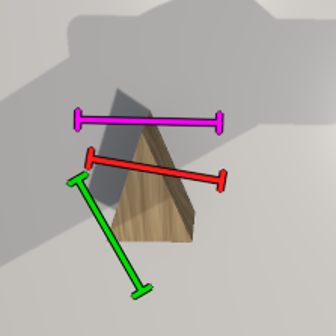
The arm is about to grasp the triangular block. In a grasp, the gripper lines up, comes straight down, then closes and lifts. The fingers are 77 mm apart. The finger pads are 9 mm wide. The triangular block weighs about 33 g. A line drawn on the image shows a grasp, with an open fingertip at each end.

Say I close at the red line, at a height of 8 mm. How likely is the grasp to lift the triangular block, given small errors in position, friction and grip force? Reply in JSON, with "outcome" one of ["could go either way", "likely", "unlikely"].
{"outcome": "likely"}
